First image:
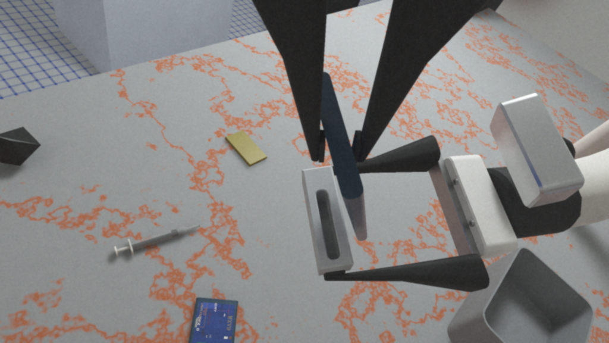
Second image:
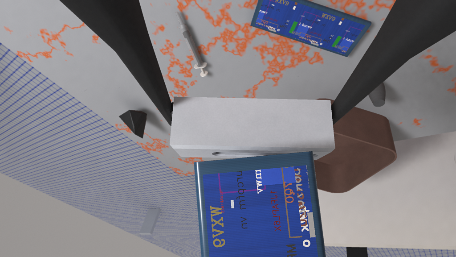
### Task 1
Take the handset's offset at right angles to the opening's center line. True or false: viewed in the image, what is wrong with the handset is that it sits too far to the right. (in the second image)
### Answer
False
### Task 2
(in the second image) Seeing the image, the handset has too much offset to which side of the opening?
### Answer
The left
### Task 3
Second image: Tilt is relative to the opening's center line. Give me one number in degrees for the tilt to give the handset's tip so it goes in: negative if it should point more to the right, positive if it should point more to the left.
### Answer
-5°
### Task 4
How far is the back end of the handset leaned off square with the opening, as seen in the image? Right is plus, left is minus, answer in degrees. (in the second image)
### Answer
5°
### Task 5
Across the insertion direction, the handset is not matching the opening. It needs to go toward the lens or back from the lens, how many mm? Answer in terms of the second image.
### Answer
Back from the lens, 19.3 mm.
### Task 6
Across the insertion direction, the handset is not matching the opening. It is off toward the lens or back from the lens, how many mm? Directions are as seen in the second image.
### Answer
Toward the lens, 19.3 mm.
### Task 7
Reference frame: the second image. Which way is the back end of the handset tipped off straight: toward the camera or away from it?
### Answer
The back end is tipped away from the camera.
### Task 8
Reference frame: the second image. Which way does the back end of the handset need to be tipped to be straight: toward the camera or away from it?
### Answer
The back end needs to be tipped toward the camera.
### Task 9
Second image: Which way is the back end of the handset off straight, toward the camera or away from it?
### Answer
Away from the camera, by 12°.
